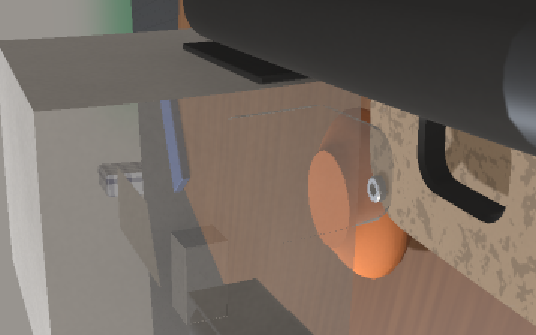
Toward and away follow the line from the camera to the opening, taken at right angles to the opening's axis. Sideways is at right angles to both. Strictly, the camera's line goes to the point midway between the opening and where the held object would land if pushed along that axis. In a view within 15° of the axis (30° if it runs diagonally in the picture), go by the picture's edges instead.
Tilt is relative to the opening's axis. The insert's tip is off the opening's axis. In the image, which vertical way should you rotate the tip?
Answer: Down
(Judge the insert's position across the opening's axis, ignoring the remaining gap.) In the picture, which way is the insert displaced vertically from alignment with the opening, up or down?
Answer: Up
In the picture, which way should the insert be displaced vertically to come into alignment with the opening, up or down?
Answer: Down
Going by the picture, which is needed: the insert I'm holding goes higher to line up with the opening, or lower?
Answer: lower
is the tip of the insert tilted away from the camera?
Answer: yes
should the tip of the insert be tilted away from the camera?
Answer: no
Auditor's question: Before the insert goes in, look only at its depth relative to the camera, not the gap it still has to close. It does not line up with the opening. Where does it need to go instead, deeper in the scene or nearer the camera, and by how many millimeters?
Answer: Nearer the camera, 4.7 mm
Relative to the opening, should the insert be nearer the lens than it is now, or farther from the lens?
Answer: Nearer
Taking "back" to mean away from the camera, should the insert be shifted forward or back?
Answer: forward
